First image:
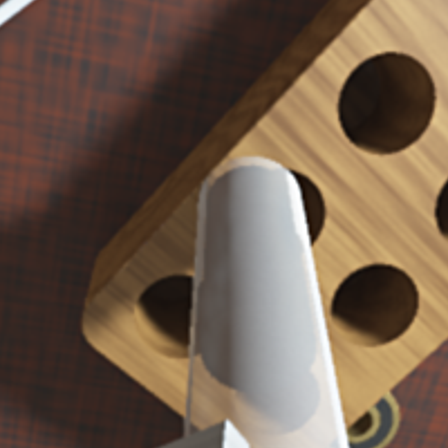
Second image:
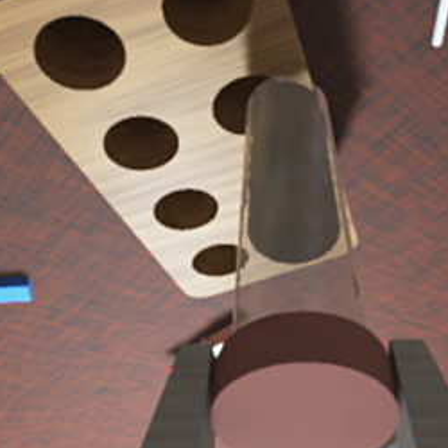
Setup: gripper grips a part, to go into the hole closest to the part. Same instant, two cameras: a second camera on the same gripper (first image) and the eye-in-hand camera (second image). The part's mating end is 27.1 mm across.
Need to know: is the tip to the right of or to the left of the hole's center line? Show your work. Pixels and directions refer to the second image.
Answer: Tip at x=287, y=110, hole at x=250, y=106
Gap along the axis ≈ 10.2 mm
Pushed straight in, it lands at x=281, y=91
Its miss has a component of 33.7 px right
Scale that way ≈ 2.83 px/mm
Offset = 33.7 / 2.83 = 11.9 mm
Final answer: right

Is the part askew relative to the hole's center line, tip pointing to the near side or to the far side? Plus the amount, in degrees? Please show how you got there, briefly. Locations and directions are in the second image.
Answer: If it were straight, the part would be seen about 42° from end-on
It's seen about 28° from end-on
Its rear end leans 42 - 28 = 14° to the near side, so its tip points to the far side
Final answer: 14 degrees to the far side

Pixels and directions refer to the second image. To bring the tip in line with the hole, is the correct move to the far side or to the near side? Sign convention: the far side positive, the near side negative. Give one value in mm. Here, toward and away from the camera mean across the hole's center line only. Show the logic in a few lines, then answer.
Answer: The second image: tip at x=287, y=110, hole at x=250, y=106
The first image: tip at x=249, y=201, hole at x=278, y=216
Let g be the gap along the axis, d the offset away from the second image's camera, and s the offset to the right in the second image
s ≈ 11.9 mm
In the second image it looks 4.1 mm out along the axis: 0.65 g + 0.76 d - 0.03 s = 4.1
In the first image it looks -4.2 mm across the axis (right is positive): 0.99 d - 0.12 s = -4.2
Solving: g = 10.1 mm, d = -2.8 mm
Final answer: +2.8

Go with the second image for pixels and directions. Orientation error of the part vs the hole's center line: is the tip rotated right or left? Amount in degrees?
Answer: 7 degrees right
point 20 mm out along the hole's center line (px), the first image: x=291, y=235
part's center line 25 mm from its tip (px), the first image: x=252, y=250
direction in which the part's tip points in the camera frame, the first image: [0.03, -0.58, 0.81]
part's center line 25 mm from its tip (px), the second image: x=289, y=150
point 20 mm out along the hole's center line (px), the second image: x=259, y=145
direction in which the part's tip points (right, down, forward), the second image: [0.03, -0.58, 0.81]
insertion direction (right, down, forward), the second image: [-0.15, -0.73, 0.67]
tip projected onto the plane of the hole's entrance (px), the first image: x=244, y=193

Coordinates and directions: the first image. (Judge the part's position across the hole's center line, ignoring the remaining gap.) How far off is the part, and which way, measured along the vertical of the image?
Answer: 6.9 mm toward the top

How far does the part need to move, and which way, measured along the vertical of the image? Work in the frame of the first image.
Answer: 6.9 mm toward the bottom
